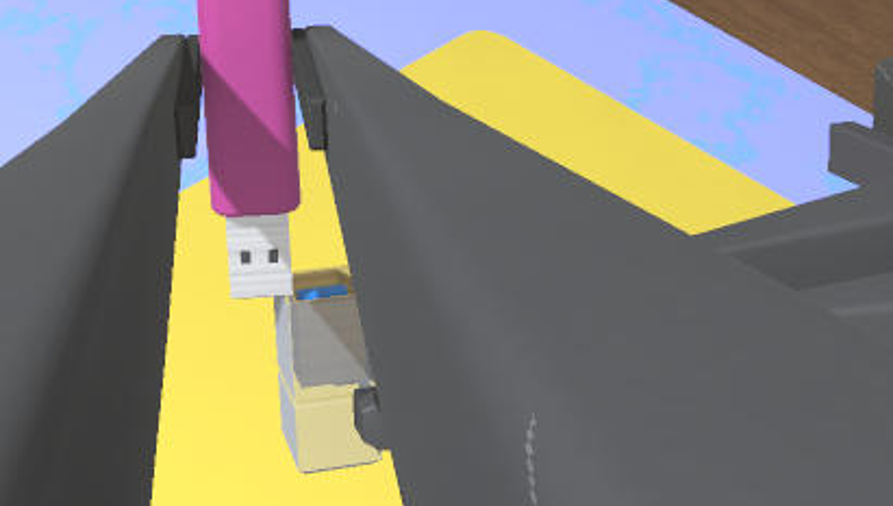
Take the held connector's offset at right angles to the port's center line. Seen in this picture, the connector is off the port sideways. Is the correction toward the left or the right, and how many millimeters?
Toward the right, 7.9 mm
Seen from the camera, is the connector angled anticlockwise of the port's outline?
No
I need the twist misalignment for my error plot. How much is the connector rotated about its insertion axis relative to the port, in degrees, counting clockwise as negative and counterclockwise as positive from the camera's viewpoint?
-10°
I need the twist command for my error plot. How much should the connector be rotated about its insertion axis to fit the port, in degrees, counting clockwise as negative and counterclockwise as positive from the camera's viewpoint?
10°
